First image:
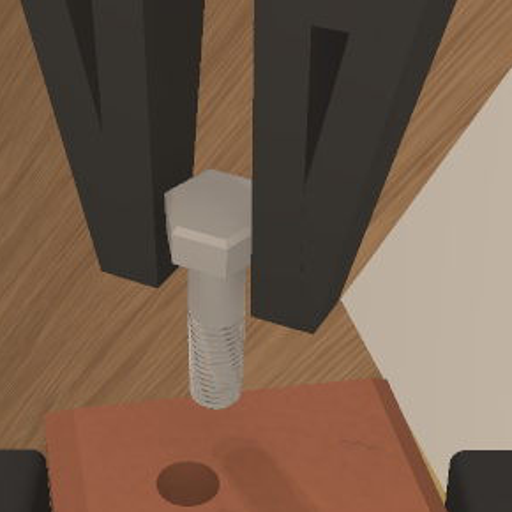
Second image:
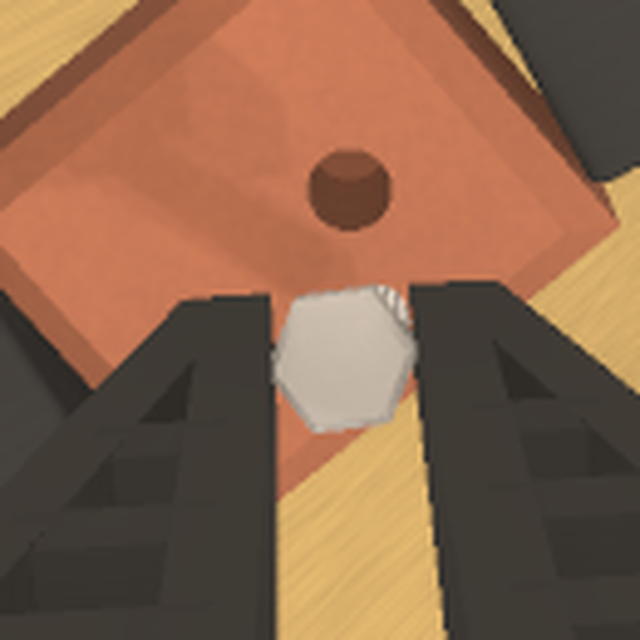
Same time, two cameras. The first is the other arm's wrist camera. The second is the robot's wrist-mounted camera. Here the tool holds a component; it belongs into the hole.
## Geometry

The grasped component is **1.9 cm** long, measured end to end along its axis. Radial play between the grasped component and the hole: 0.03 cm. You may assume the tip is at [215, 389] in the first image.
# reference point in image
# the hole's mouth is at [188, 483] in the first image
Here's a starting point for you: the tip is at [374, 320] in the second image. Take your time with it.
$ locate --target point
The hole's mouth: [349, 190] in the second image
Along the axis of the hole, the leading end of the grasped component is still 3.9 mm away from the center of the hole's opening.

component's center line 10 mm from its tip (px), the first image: [216, 301]
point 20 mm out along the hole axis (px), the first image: [191, 256]
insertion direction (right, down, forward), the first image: [-0.02, 0.77, 0.64]
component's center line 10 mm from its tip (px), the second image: [358, 340]
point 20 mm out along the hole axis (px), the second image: [350, 297]
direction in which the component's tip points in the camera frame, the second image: [0.09, 0.00, 1.00]
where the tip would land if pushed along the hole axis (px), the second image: [373, 298]
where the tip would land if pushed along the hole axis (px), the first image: [214, 428]
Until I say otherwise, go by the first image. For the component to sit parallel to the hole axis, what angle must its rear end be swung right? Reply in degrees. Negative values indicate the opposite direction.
1
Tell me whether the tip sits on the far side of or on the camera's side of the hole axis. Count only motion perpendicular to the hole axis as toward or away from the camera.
far side
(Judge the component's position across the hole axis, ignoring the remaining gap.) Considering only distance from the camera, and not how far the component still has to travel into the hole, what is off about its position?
It is too far from the camera
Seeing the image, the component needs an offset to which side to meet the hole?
The left
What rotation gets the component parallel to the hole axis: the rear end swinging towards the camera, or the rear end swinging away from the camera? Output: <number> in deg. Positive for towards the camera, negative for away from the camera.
-13
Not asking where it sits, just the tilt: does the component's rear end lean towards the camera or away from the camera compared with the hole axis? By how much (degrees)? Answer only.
13 degrees towards
